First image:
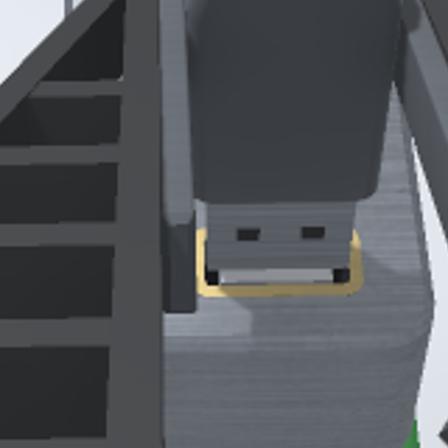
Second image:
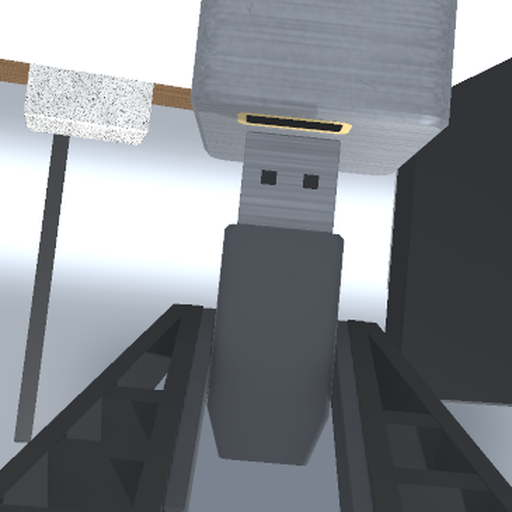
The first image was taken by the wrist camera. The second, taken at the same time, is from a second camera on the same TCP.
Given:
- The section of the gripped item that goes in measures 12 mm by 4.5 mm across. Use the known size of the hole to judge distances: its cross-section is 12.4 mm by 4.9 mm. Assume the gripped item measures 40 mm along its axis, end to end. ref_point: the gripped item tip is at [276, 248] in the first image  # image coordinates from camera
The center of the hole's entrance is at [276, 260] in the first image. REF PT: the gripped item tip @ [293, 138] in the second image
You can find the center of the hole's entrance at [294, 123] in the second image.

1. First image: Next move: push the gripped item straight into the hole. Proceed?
Yes. It's lined up and straight, so guide it straight in.
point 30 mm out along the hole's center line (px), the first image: [289, 35]
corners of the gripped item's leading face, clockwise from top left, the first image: [205, 227], [344, 224], [349, 269], [206, 272]
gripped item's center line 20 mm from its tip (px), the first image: [284, 104]
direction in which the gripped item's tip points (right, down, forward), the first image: [0.04, 0.66, 0.75]
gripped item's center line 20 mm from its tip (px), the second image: [278, 294]
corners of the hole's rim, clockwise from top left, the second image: [246, 114], [343, 124], [339, 132], [246, 122]
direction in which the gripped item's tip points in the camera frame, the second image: [0.09, -0.99, 0.12]
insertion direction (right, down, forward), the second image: [0.09, -0.99, 0.12]
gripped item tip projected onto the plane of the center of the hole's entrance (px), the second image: [294, 123]
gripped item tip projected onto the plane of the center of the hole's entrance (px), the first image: [275, 261]
